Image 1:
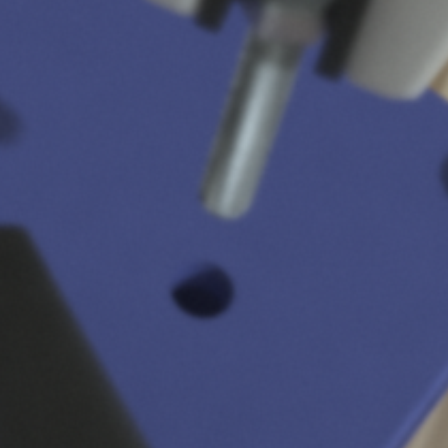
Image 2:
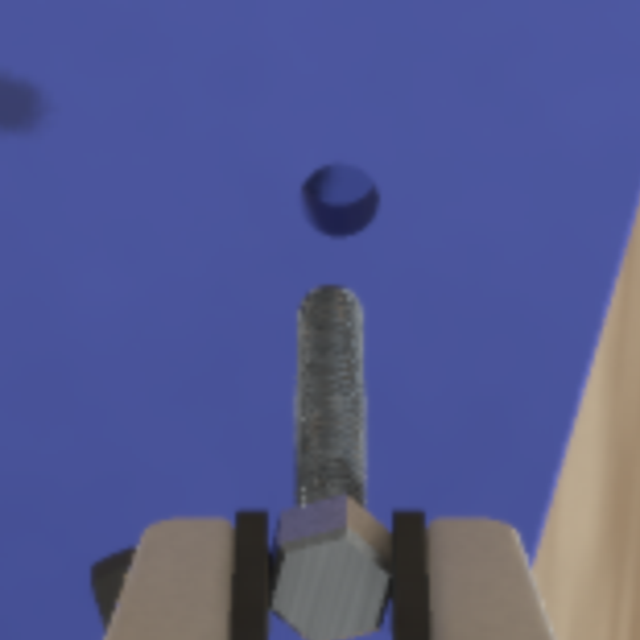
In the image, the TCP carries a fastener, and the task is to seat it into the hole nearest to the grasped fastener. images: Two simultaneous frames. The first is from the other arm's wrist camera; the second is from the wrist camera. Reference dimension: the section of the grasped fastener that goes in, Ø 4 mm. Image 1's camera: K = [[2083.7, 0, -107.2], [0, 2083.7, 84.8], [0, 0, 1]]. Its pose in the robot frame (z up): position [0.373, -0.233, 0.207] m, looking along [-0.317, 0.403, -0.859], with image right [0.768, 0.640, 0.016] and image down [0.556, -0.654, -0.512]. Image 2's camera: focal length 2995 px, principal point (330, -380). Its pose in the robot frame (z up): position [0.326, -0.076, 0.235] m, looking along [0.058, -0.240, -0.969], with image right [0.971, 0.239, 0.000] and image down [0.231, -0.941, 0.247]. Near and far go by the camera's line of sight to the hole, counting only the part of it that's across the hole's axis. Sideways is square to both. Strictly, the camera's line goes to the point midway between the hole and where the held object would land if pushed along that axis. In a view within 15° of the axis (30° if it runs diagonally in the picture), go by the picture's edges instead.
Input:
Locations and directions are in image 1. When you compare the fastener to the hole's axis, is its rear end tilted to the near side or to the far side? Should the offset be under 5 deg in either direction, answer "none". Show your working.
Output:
Leading end at (224, 196)
20 mm back along its center line: (270, 57)
If it were straight, that would be at (270, 57)
The difference has a component of 0.1 px to the far side
At about 12.48 px/mm, that's 0.1 / 12.48 = 0.0 mm
Its rear end leans asin(0.0 / 20) = 0° that way
Answer: none
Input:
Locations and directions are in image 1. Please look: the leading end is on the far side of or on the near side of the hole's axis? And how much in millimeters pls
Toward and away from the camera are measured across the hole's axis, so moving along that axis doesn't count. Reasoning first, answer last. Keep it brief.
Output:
Image 1: leading end at (224, 196), hole at (201, 289)
Image 2: leading end at (330, 311), hole at (339, 200)
Let g be the gap along the axis, d the offset away from image 1's camera, and s the offset to the right in image 1
s ≈ -0.6 mm
In image 1 it looks 7.2 mm out along the axis: 0.45 g + 0.89 d = 7.2
In image 2 it looks 6.7 mm out along the axis: 0.43 g - 0.9 d - 0.08 s = 6.7
Solving: g = 15.7 mm, d = 0.1 mm
Answer: far side, 0.1 mm
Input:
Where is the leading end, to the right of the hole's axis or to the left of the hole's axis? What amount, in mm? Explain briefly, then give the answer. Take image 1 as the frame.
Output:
Leading end at (224, 196), hole at (201, 289)
Gap along the axis ≈ 15.7 mm
Pushed straight in, it lands at (195, 286)
Its miss has a component of 7.2 px left
Scale that way ≈ 12.41 px/mm
Offset = 7.2 / 12.41 = 0.6 mm
Answer: left, 0.6 mm
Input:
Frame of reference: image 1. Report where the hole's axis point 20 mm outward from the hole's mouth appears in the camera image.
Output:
(241, 172)
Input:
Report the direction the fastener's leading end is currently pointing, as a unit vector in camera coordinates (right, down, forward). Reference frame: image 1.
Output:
[-0.02, 0.51, 0.86]
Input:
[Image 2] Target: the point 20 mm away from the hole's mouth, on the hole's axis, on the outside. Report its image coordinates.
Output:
(340, 346)
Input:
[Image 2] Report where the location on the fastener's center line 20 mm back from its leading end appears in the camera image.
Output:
(330, 484)
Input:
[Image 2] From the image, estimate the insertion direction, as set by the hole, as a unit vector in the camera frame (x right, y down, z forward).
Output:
[0.00, -0.25, 0.97]
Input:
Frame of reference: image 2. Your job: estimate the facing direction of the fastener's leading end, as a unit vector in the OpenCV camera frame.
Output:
[0.00, -0.25, 0.97]
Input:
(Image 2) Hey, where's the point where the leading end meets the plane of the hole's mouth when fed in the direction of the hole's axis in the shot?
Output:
(330, 199)
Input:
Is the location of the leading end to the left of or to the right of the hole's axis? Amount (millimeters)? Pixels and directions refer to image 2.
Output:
left, 0.6 mm
